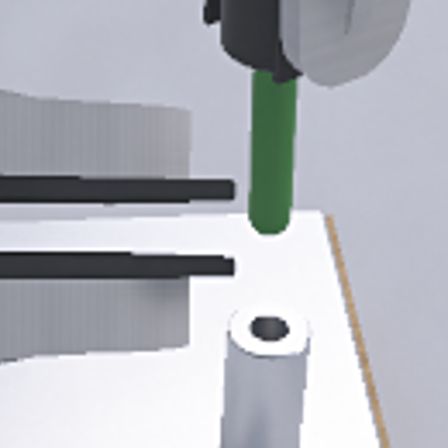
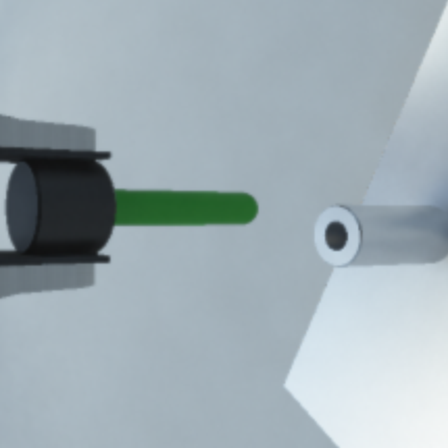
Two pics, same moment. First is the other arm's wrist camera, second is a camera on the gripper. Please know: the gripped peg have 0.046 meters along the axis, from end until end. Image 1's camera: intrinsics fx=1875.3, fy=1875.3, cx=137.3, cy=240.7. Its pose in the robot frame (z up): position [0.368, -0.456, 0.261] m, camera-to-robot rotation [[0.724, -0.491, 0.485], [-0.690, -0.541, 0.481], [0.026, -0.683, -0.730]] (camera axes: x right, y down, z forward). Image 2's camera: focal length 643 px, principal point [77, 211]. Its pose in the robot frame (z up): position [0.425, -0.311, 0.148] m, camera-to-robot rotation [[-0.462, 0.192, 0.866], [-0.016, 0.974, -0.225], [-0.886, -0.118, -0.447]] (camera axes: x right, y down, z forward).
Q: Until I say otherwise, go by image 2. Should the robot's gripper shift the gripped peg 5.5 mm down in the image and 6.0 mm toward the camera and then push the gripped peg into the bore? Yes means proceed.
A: No. That move goes the wrong way. Tilt the gripped peg's rear end 2° away from the camera, pivoting on its tip. Shift the gripped peg 5.5 mm down in the image and 6.0 mm away from the camera. Then slide it straight in.
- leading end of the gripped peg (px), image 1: [269, 231]
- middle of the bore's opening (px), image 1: [269, 328]
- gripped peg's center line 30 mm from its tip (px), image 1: [275, 59]
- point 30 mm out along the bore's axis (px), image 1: [281, 175]
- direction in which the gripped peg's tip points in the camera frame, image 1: [0.02, 0.76, 0.65]
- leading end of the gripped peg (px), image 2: [254, 208]
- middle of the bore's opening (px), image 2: [335, 235]
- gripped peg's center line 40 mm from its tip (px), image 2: [55, 206]
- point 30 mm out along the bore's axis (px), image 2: [216, 237]
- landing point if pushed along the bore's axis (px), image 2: [358, 209]
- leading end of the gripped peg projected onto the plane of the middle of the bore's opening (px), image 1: [259, 362]
